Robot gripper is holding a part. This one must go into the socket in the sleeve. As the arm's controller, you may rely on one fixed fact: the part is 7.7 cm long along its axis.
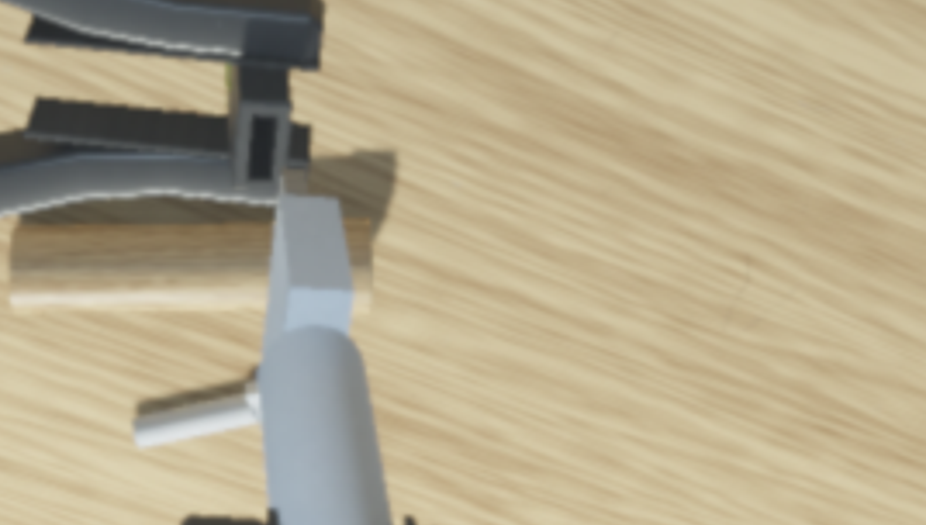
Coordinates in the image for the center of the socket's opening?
(262, 148)
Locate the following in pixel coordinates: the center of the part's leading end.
(288, 202)
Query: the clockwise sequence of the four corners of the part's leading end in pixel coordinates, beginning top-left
(281, 168), (303, 169), (295, 236), (274, 234)
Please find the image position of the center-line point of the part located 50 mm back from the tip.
(326, 492)
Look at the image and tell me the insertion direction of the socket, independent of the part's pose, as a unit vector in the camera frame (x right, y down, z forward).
[0.00, -0.56, 0.83]
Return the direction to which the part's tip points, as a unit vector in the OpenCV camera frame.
[0.01, -0.46, 0.89]
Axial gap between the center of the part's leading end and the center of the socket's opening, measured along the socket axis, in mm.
16.2 mm
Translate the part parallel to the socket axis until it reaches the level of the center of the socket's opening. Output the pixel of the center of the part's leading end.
(280, 121)
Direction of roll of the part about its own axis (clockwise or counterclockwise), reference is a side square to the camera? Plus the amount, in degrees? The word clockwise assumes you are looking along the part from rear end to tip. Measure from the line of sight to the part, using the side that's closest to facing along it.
clockwise, 12°
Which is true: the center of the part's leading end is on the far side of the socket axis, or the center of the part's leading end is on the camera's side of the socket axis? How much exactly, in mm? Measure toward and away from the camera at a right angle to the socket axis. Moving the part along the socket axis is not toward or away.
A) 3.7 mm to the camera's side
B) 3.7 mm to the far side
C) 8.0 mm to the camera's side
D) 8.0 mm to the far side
A
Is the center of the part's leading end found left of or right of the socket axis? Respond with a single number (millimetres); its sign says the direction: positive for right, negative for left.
2.5
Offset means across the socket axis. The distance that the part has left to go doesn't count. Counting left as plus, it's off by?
-2.5 mm
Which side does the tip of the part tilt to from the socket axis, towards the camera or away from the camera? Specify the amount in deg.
away, 7°
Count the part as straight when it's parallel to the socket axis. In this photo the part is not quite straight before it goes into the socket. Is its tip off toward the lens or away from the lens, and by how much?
Away from the lens, 7°
